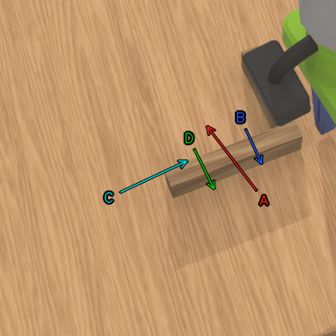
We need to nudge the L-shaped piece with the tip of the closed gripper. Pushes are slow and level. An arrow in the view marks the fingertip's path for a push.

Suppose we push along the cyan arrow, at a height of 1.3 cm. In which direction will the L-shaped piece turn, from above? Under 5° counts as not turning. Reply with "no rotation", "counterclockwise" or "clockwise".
no rotation
